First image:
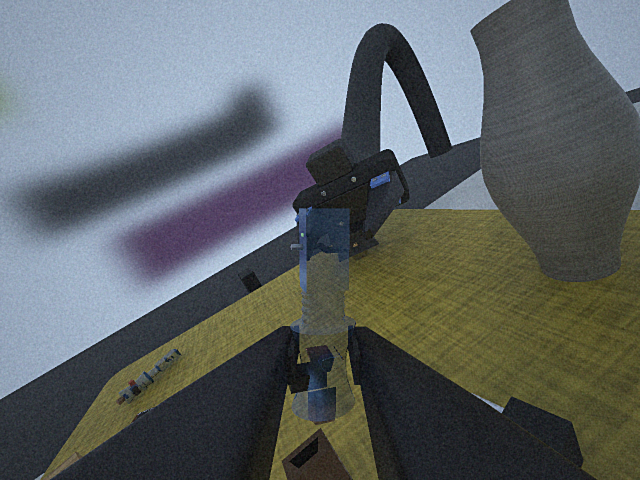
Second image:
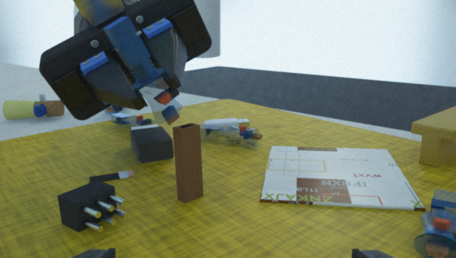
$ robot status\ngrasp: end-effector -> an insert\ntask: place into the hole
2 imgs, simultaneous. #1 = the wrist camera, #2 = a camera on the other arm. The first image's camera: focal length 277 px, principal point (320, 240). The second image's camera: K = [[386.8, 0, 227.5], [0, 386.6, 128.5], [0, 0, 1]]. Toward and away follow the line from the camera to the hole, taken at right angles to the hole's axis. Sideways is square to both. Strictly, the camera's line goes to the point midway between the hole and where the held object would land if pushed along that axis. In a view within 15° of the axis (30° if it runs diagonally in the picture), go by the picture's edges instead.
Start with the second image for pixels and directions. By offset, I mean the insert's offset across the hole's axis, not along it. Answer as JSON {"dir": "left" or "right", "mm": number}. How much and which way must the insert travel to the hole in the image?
{"dir": "right", "mm": 7.3}
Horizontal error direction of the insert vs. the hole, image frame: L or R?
L
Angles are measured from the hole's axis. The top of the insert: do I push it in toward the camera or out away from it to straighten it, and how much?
Out away from the camera, 15.3 degrees
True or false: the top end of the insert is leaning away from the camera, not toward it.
False
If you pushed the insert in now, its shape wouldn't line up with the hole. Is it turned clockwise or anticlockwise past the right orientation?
It's turned clockwise past it.
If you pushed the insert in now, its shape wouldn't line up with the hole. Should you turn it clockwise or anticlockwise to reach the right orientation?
Turn it anticlockwise.
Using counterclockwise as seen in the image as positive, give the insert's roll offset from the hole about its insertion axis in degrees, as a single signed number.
-5.8
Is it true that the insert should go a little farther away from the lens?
Yes
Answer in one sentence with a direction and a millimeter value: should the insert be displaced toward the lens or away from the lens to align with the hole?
It should be displaced 5.4 mm away from the lens.
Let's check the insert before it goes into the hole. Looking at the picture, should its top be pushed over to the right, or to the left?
Right
